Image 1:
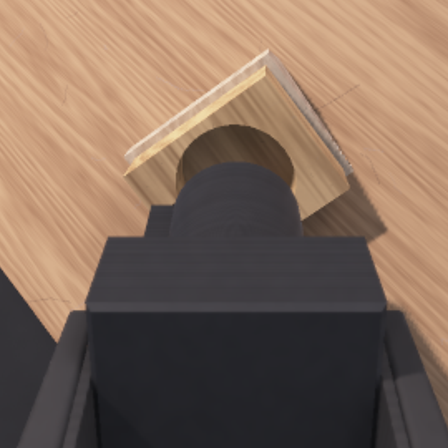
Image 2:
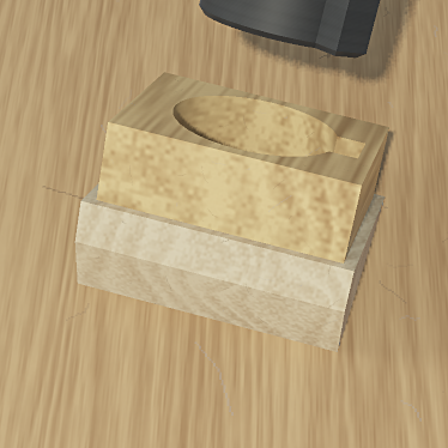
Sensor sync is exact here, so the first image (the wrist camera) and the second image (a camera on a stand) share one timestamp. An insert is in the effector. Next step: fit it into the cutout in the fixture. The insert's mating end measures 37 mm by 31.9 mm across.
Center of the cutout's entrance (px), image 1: (235, 182)
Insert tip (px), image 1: (236, 216)
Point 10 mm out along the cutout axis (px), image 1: (233, 196)
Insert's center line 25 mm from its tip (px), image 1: (236, 276)
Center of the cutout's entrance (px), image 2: (255, 124)
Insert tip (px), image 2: (276, 29)
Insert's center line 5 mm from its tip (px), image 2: (282, 4)
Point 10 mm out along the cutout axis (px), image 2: (264, 77)
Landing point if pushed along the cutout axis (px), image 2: (258, 122)
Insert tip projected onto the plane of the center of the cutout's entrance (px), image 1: (239, 188)

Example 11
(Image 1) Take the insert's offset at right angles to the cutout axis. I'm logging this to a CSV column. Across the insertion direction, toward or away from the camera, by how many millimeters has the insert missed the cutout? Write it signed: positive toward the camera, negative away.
-1.5

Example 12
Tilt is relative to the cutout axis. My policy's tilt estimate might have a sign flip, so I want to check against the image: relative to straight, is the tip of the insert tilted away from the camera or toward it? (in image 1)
The tip is tilted toward the camera.

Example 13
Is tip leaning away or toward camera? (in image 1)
toward

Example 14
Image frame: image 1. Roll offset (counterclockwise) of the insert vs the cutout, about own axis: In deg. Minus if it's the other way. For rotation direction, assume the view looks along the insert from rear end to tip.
-37

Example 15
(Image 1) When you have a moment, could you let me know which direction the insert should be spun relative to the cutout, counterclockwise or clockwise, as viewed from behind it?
Counterclockwise

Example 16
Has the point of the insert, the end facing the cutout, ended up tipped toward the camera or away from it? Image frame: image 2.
Toward the camera

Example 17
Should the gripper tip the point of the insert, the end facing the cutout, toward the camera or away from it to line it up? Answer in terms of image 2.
Away from it
